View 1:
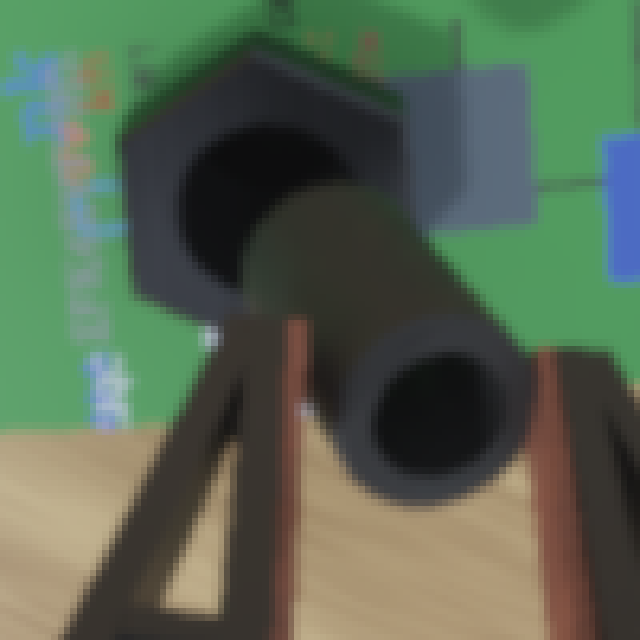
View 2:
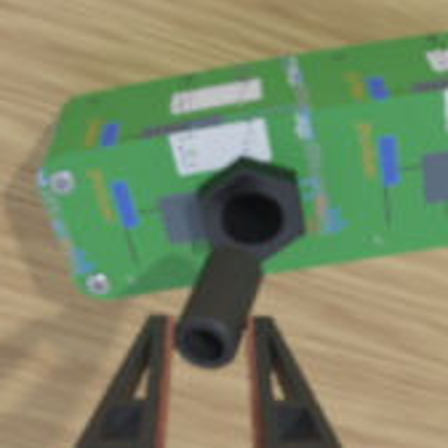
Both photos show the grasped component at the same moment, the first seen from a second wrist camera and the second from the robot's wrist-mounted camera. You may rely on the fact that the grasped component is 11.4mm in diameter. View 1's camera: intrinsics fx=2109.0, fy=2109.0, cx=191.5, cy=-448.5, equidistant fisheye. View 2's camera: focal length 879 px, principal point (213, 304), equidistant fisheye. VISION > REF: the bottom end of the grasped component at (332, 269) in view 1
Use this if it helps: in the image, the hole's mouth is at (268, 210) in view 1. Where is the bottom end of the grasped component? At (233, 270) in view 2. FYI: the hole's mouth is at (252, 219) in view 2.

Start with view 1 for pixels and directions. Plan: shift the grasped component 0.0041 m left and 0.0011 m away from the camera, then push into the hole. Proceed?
Not yet. Swing the grasped component's tail end 13.9° left, pivoting on its leading end. Then make that move, and guide it straight in.
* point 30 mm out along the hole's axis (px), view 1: (261, 382)
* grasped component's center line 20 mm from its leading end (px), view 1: (430, 403)
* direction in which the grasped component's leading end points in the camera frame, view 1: [-0.20, -0.04, 0.98]
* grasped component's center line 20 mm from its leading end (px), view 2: (206, 339)
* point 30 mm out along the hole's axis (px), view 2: (258, 315)
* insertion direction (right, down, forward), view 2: [0.00, -0.63, 0.78]
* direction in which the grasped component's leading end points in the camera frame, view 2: [0.25, -0.61, 0.75]
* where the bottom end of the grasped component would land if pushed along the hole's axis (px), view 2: (232, 226)
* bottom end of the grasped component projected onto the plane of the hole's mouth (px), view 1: (328, 195)
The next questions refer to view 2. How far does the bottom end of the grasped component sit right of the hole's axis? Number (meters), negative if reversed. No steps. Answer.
-0.0040
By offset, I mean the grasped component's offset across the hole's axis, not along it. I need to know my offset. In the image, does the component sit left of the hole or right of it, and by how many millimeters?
Left of it, 4.0 mm
